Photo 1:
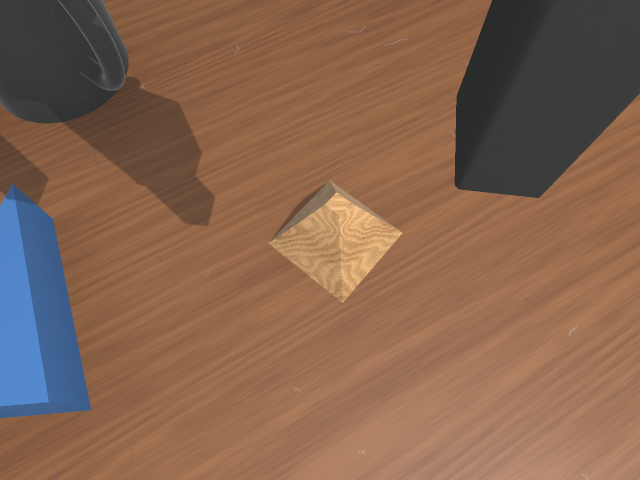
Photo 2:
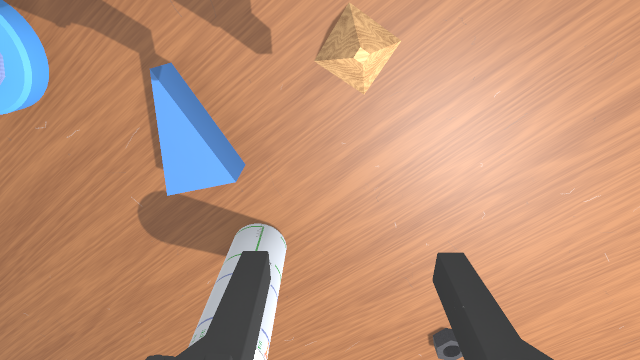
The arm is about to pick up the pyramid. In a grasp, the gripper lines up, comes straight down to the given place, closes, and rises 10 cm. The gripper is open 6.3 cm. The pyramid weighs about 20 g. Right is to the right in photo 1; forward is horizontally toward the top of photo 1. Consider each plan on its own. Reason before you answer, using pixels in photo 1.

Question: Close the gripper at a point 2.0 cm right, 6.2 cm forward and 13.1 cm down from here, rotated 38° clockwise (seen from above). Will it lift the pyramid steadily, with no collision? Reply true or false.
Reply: Open fingertips: [285, 150] and [389, 243]
Their height above the table: 4.1 cm
Way in: clear.
Between the pads: nothing. They close 0.5 cm short of it.
Answer: false

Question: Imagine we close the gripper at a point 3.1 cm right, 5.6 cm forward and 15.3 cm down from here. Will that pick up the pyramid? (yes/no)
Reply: Open fingertips: [289, 221] and [425, 237]
Their height above the table: 2.0 cm
Way in: clear.
The fingers overlap it by 1.7 cm from their tips.
They meet a corner or a slope.
That's too steep for friction to hold.
Answer: no
